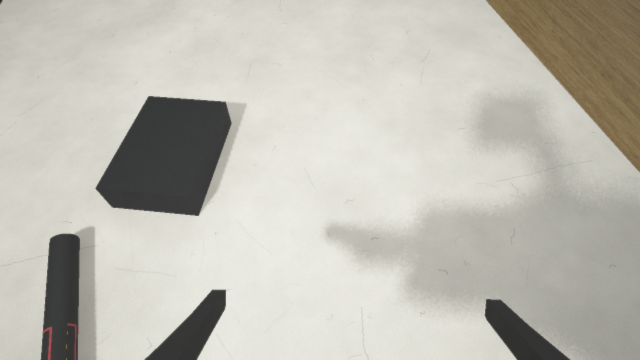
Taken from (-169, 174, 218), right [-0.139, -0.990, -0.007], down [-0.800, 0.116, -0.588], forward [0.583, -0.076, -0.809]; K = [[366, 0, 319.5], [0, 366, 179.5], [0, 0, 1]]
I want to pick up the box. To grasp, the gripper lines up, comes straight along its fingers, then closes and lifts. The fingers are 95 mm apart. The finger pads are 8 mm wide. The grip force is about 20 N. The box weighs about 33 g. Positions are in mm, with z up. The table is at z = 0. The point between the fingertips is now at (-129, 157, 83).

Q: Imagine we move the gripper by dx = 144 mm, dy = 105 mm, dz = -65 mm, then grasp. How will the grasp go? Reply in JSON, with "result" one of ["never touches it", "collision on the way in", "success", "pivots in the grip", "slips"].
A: {"result": "success"}

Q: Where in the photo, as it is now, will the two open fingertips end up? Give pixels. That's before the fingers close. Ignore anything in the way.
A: (100, 150) and (231, 154)

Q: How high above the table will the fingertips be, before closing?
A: 18 mm

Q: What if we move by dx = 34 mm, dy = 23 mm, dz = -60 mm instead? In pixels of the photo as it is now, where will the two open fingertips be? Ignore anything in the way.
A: (207, 278) and (379, 284)

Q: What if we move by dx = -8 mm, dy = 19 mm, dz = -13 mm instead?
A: (183, 335) and (433, 345)
